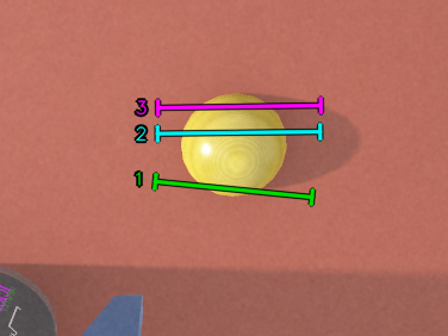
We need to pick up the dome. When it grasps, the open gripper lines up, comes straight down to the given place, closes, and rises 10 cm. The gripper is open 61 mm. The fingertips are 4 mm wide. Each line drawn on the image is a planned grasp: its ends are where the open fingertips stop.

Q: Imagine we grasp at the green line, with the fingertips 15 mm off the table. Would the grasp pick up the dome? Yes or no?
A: No
